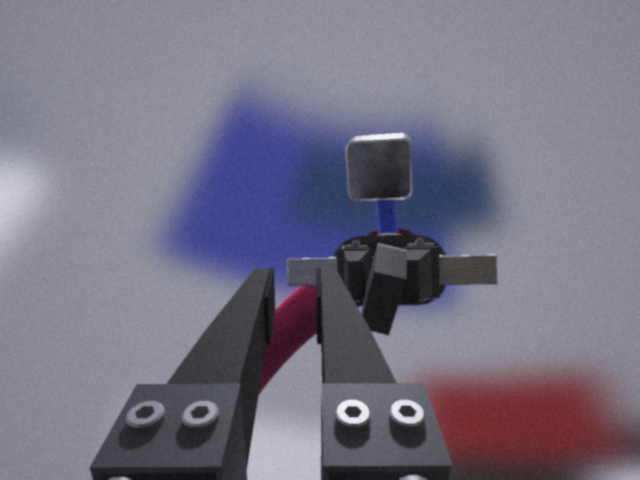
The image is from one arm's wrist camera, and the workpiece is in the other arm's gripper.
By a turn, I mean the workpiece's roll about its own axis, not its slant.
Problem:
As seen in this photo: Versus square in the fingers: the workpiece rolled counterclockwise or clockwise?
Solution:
Clockwise

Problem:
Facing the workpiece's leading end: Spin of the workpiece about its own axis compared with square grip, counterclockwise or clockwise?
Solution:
Clockwise
